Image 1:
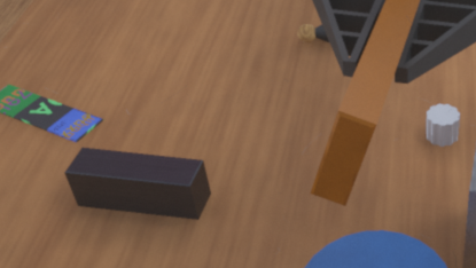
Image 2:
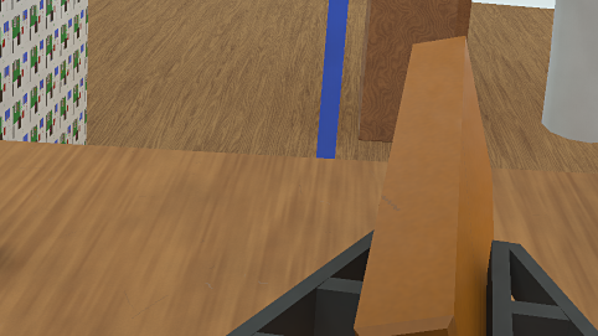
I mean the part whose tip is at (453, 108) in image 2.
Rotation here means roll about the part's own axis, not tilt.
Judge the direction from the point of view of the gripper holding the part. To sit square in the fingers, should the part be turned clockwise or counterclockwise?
clockwise
